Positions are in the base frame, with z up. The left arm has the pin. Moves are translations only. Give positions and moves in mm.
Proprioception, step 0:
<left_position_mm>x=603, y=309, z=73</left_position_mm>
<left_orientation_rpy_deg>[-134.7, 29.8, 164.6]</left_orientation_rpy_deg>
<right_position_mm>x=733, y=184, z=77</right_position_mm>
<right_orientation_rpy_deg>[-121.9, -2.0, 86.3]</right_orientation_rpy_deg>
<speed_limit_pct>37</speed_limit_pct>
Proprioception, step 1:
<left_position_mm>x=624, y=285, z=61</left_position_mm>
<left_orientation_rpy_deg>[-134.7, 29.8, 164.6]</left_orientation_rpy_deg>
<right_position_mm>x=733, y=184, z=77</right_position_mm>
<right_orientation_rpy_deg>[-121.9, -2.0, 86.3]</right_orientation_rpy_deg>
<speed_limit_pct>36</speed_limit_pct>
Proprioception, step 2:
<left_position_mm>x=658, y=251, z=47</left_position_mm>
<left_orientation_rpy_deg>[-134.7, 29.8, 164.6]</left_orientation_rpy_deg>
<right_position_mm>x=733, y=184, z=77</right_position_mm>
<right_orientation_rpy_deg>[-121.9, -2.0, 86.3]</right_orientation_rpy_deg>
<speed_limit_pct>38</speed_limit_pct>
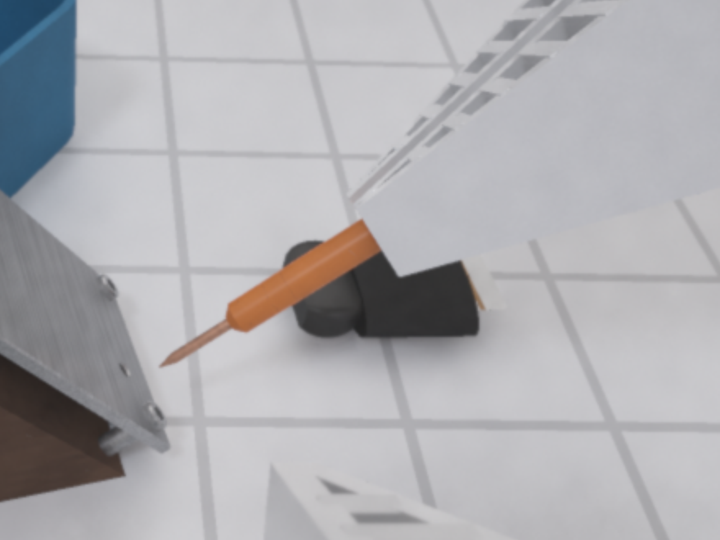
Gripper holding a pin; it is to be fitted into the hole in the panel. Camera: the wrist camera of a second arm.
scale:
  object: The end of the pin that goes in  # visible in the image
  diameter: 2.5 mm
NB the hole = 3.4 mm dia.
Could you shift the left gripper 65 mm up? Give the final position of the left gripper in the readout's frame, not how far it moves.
x=658, y=251, z=112
